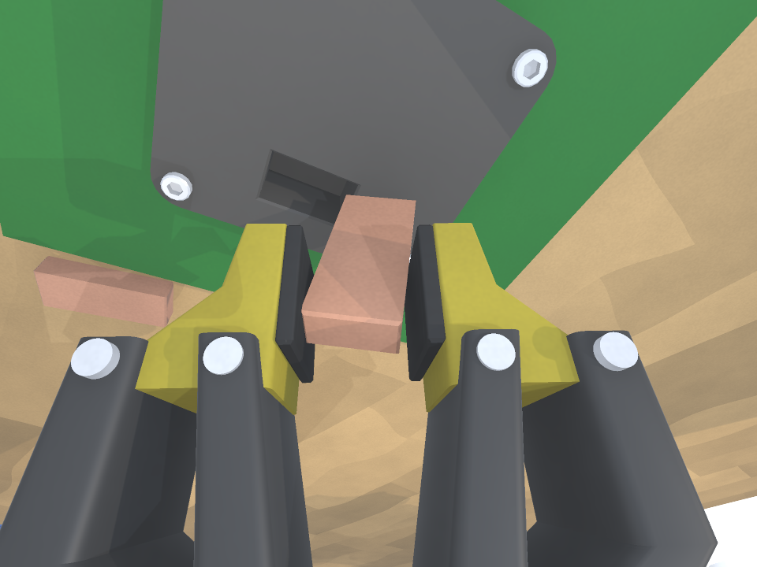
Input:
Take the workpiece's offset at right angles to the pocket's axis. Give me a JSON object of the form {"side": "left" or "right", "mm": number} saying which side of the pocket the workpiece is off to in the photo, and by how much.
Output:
{"side": "right", "mm": 16.1}
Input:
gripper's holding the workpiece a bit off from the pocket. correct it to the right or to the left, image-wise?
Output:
to the left
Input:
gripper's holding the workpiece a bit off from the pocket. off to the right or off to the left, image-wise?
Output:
to the right
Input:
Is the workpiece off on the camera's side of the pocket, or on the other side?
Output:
the other side
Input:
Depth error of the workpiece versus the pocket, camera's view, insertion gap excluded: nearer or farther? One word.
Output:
farther
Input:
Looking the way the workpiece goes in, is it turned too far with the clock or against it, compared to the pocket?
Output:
Against it
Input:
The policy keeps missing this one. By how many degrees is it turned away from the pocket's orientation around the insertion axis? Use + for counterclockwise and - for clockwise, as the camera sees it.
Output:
24°
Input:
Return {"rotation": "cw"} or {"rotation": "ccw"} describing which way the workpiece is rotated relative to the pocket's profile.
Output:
{"rotation": "ccw"}
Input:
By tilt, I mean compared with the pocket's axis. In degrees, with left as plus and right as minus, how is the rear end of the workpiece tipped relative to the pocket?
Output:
+11°
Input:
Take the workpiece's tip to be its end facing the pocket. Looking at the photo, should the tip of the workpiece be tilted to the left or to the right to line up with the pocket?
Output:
To the left.
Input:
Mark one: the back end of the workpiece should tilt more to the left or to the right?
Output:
right
